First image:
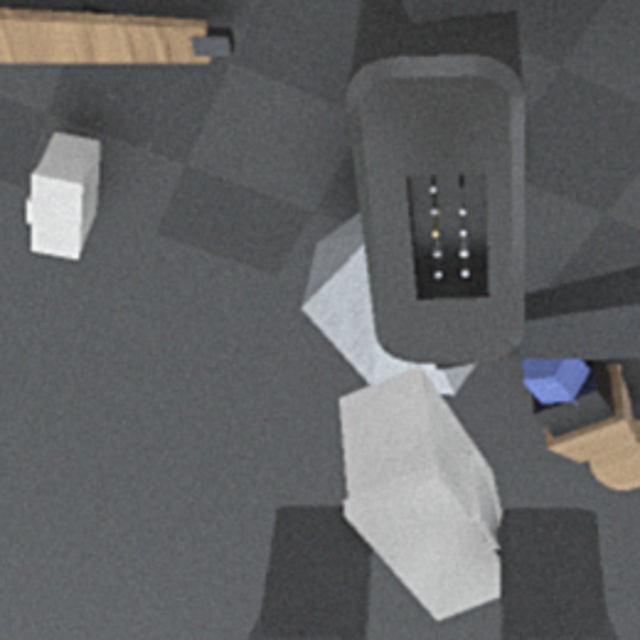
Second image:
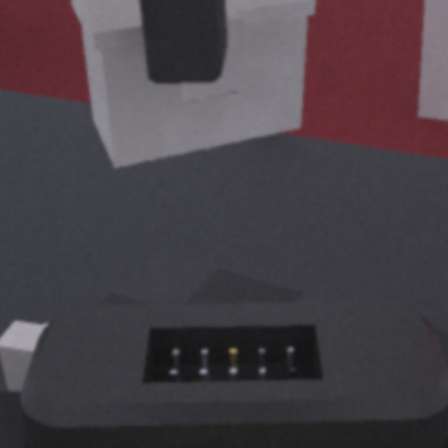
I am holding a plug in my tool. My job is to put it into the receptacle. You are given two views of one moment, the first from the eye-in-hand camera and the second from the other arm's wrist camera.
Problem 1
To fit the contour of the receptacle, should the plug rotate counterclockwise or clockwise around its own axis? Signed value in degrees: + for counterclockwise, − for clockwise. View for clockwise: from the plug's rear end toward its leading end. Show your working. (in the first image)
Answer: Across its leading end, its midline runs from x=381, y=450 to x=457, y=419
Matched to the receptacle, that would run from x=377, y=441 to x=460, y=428
So it's rolled about 21° counterclockwise
=> -21

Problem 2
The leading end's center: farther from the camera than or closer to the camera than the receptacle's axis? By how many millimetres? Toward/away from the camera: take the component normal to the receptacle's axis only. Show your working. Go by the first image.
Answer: The first image: leading end at x=419, y=434, receptacle at x=449, y=239
The second image: leading end at x=197, y=125, receptacle at x=233, y=352
Let g be the gap along the axis, d the offset away from the first image's camera, and s the offset to the right in the first image
s ≈ -3.6 mm
In the first image it looks 25.4 mm out along the axis: 0.64 g + 0.76 d + 0.01 s = 25.4
In the second image it looks -4.3 mm across the axis (right is positive): -1.0 d - 0.07 s = -4.3
Solving: g = 34.3 mm, d = 4.6 mm
=> 4.6 mm farther

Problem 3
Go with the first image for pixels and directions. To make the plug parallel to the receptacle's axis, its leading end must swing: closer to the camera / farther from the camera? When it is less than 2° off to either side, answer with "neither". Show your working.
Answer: If it were straight, the plug would be seen about 51° from end-on
It's seen about 50° from end-on
Its rear end leans 51 - 50 = 1° closer to the camera, so its leading end points farther from the camera
=> neither

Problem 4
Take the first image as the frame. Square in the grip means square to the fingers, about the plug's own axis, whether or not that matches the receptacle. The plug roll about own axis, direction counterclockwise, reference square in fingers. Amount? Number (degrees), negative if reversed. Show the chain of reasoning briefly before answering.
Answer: Across its leading end, its midline runs from x=381, y=450 to x=457, y=419
Square in the fingers, that would run from x=377, y=439 to x=460, y=430
So it's rolled about 25° counterclockwise
=> +25

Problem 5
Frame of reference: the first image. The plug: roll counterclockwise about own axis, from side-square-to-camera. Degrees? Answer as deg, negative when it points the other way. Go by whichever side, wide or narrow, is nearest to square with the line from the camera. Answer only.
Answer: +18

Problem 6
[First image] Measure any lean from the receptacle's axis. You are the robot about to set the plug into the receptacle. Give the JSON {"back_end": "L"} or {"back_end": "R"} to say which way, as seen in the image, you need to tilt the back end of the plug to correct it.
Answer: {"back_end": "L"}

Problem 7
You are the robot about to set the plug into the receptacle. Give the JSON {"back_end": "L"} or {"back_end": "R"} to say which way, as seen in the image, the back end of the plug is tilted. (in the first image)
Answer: {"back_end": "R"}

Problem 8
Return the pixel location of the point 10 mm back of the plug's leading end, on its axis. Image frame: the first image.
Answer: x=429, y=497

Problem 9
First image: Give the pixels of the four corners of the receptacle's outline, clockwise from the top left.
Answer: x=405, y=175, x=486, y=173, x=489, y=298, x=416, y=300

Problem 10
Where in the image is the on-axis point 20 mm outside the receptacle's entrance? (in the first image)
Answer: x=448, y=333

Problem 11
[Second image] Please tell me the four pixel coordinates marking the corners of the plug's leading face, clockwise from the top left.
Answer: x=93, y=121, x=267, y=87, x=300, y=129, x=114, y=169

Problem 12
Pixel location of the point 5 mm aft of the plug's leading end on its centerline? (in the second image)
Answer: x=196, y=92

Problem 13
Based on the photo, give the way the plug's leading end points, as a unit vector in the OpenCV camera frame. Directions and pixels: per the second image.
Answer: [-0.03, 0.80, 0.59]

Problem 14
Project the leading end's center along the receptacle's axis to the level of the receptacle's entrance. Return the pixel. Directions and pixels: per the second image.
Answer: x=203, y=335

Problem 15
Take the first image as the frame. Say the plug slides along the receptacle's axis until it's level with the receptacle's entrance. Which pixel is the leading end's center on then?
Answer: x=425, y=261

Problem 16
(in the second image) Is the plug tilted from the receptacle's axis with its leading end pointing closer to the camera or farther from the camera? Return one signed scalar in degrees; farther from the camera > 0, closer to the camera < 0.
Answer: +9

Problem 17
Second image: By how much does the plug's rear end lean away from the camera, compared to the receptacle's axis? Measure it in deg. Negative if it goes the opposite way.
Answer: -9

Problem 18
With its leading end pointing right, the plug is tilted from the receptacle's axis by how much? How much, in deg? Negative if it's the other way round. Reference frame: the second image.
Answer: 0

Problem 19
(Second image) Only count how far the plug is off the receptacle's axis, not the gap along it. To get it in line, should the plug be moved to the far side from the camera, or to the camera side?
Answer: To the camera side, 4.0 mm.

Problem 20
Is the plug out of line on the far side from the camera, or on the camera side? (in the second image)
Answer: On the far side from the camera, 4.0 mm.
